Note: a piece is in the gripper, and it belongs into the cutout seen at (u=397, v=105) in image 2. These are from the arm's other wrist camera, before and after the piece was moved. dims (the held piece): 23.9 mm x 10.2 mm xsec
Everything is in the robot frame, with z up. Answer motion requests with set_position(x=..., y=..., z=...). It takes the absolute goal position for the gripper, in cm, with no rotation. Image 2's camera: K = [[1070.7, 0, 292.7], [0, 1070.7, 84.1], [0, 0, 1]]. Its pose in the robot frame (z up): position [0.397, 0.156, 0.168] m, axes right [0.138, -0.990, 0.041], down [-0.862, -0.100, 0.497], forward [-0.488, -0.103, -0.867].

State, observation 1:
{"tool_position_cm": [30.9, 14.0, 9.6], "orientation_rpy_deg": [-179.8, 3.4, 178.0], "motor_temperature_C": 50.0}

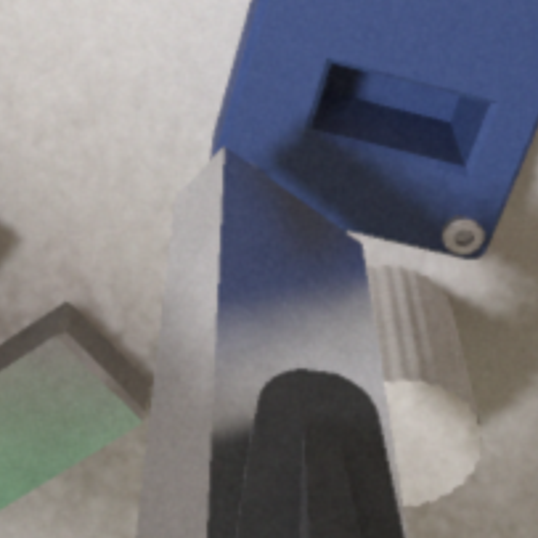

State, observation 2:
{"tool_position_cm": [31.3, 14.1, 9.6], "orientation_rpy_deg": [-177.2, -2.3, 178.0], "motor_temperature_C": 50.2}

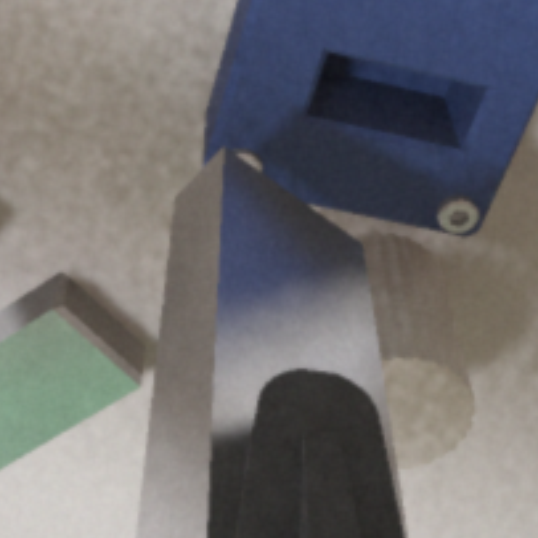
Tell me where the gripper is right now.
[31.3, 14.1, 9.6]
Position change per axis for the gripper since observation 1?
[0.4, 0.1, 0.0]
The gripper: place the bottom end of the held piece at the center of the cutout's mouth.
set_position(x=32.0, y=12.2, z=7.5)
